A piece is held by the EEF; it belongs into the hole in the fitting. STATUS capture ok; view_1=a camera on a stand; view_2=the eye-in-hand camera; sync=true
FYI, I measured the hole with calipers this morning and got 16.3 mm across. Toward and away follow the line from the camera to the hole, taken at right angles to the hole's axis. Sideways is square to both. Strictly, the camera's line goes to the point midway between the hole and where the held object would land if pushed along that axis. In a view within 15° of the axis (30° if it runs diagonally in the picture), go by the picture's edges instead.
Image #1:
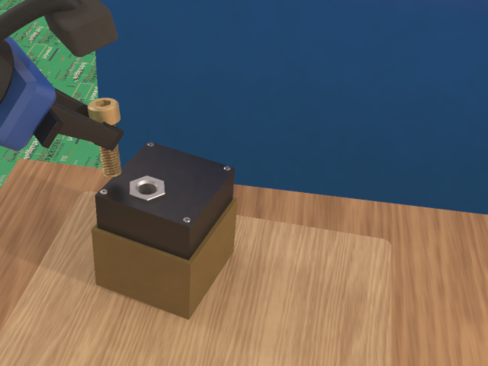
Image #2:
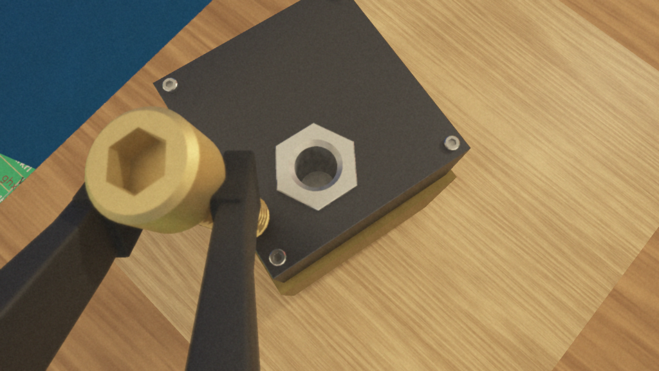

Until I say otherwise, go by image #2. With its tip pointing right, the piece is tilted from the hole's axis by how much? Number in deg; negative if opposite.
8

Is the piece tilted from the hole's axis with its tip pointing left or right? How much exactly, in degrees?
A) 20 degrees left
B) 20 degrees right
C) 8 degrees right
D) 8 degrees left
C

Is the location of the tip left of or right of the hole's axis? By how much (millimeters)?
29 mm left

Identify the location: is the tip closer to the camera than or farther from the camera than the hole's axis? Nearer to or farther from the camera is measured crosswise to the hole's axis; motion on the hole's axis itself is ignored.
closer

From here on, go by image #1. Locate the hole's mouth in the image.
(147, 187)

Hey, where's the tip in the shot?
(112, 173)

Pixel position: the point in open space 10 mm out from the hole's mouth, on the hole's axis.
(147, 178)

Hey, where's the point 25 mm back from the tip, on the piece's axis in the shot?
(108, 147)

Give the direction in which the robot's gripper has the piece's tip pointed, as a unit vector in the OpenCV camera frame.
[0.02, 0.86, 0.50]

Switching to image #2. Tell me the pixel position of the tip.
(247, 217)

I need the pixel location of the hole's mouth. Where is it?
(315, 164)

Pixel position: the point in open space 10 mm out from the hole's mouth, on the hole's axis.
(314, 156)

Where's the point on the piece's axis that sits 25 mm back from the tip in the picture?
(218, 202)

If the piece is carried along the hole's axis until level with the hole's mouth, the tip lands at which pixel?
(251, 221)

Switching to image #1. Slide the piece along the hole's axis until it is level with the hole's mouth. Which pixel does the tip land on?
(112, 180)
